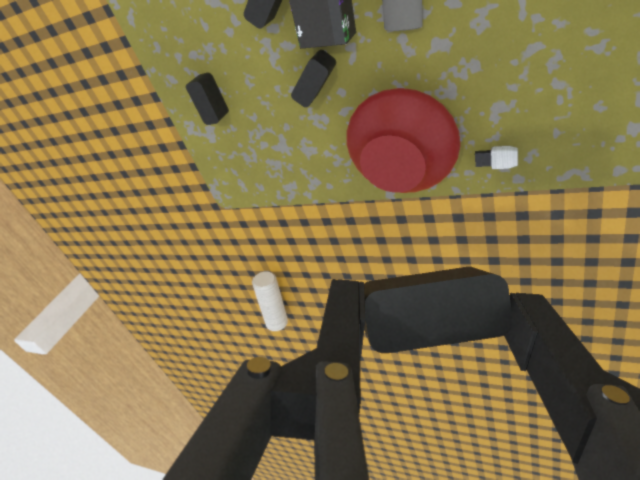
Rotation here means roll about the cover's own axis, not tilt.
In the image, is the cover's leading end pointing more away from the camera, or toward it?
Away
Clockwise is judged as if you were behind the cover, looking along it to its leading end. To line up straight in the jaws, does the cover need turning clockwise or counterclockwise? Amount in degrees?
Clockwise, 12.4°
